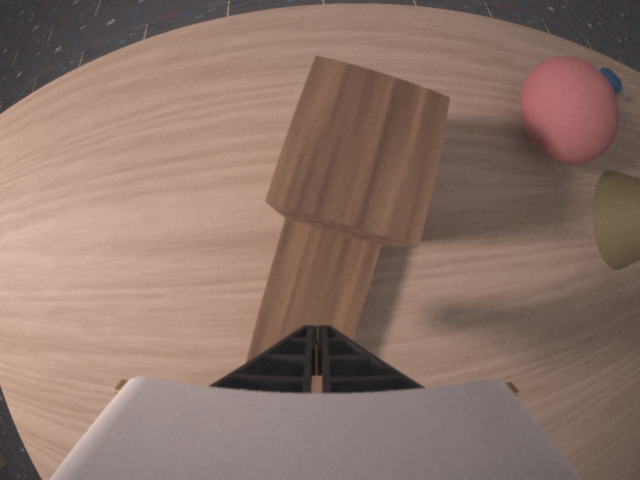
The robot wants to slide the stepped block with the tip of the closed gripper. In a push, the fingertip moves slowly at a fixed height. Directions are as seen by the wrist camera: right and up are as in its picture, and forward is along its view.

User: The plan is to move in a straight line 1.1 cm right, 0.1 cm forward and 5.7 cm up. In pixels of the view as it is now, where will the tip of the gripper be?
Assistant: (344, 200)

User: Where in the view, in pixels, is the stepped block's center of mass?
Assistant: (342, 206)

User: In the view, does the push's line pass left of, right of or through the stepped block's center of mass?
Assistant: Through it

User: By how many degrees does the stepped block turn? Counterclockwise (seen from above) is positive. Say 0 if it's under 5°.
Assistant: 0

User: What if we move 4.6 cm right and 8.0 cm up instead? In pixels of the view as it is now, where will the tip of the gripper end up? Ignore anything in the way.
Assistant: (423, 148)
